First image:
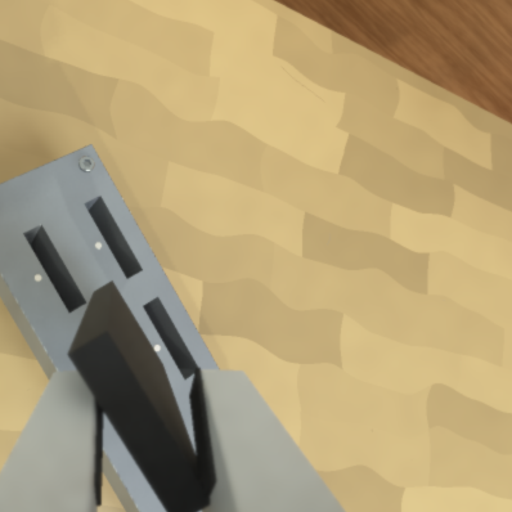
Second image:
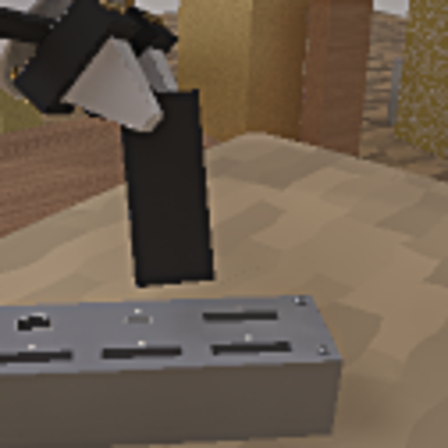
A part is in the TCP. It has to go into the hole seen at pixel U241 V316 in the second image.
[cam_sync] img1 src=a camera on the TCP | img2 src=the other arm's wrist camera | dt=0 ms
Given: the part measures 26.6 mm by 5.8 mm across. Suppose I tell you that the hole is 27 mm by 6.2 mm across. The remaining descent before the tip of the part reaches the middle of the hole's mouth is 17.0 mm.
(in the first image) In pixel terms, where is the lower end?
(128, 328)
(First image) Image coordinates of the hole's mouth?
(55, 268)
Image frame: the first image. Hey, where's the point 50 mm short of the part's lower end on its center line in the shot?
(137, 392)
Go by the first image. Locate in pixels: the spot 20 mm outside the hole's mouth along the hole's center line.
(68, 255)
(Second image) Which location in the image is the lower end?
(174, 283)
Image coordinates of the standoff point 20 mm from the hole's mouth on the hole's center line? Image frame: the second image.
(244, 266)
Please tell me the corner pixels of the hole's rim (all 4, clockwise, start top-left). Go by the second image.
(202, 313), (276, 310), (279, 319), (204, 322)
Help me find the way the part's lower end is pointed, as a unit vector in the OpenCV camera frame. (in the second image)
[0.09, 0.98, 0.20]
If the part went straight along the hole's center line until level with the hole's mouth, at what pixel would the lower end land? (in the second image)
(174, 326)
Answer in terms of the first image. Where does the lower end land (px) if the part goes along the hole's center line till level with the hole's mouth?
(110, 331)
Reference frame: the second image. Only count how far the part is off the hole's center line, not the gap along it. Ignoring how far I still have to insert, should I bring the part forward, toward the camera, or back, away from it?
I should bring it back.
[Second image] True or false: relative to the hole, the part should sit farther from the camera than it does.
True
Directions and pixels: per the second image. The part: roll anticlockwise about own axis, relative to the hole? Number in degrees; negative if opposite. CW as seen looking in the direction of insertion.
+2
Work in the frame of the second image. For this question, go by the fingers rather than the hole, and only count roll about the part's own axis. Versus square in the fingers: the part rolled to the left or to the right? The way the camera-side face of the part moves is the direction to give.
Right
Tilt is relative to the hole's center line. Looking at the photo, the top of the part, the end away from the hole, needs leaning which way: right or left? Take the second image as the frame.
right
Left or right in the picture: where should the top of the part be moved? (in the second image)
Right
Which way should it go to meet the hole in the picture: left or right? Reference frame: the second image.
Right
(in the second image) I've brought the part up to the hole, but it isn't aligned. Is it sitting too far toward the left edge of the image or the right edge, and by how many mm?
The left edge, 23.4 mm
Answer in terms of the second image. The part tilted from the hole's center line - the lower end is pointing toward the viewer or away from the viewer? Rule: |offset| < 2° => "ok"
Toward
